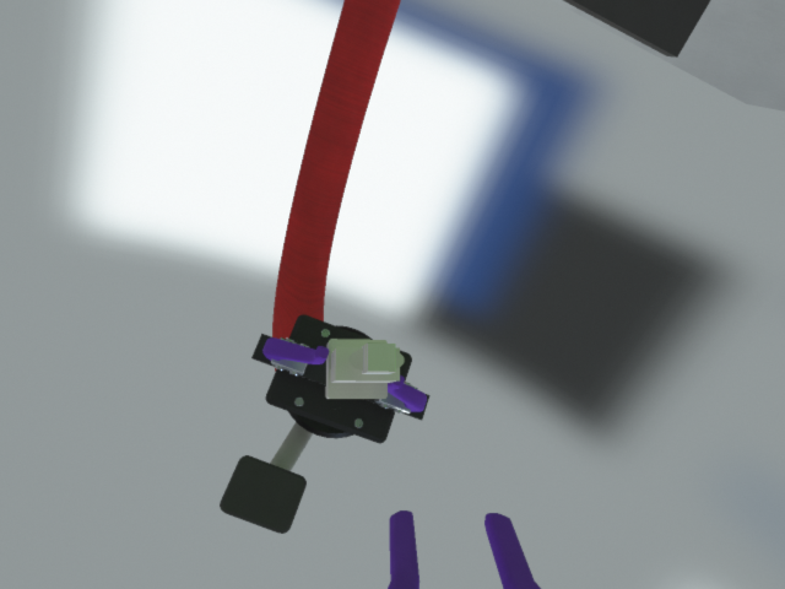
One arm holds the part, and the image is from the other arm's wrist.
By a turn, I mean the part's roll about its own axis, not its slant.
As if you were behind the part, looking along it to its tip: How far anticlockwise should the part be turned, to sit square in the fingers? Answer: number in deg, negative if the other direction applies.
19
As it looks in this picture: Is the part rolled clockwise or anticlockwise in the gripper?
Anticlockwise
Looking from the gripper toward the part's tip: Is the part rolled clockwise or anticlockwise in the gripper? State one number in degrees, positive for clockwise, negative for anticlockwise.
19
